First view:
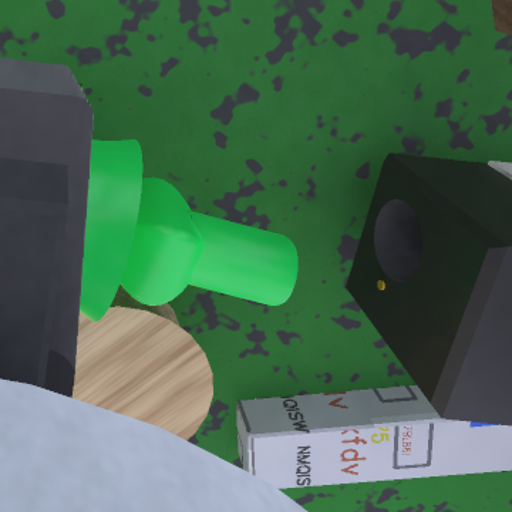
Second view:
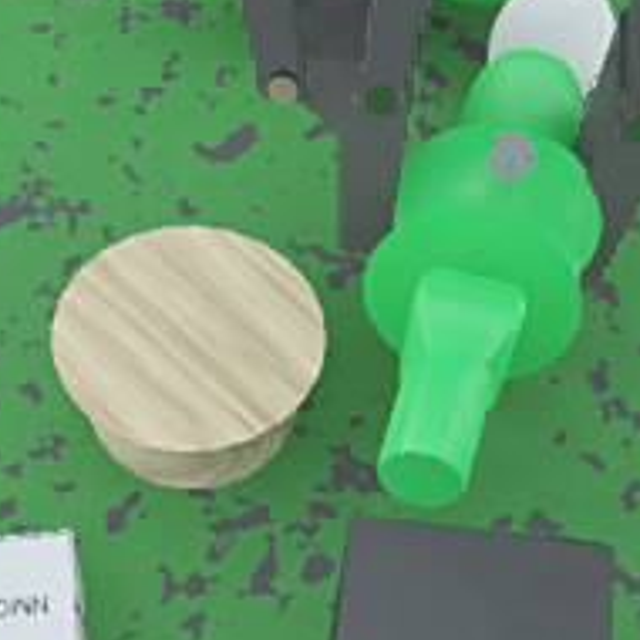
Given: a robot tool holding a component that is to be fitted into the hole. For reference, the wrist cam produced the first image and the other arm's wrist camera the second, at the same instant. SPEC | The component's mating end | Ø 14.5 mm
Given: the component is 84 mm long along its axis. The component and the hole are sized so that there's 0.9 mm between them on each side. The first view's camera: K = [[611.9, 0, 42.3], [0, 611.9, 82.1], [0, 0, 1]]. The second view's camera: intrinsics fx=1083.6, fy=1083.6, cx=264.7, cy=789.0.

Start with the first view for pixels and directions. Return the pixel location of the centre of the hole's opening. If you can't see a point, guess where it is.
(396, 239)

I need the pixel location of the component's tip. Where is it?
(280, 270)

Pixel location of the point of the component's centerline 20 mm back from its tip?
(188, 247)

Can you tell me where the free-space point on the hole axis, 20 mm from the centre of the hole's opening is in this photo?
(299, 229)

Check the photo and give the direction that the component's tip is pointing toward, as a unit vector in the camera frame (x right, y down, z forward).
[0.96, 0.26, 0.05]

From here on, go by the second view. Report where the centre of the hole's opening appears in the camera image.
(475, 607)

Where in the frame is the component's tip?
(420, 480)

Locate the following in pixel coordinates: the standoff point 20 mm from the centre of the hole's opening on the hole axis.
(483, 495)

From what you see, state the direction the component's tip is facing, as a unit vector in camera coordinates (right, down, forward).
[-0.27, 0.91, -0.31]

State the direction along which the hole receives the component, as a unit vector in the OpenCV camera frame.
[-0.12, 0.94, -0.31]

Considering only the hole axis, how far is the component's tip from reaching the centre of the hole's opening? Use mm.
22 mm

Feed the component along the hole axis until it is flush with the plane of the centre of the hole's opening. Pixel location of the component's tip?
(410, 600)

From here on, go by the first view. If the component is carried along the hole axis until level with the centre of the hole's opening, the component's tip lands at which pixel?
(382, 281)

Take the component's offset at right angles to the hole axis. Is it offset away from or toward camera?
Away

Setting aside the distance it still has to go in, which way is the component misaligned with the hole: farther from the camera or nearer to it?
Farther

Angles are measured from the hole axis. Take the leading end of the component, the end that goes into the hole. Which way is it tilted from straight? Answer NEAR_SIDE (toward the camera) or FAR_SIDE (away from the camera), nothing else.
FAR_SIDE

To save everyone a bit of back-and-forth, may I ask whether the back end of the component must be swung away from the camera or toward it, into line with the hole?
Away

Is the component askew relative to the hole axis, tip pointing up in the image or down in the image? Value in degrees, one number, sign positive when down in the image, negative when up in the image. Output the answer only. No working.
8

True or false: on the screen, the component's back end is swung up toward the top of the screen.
True
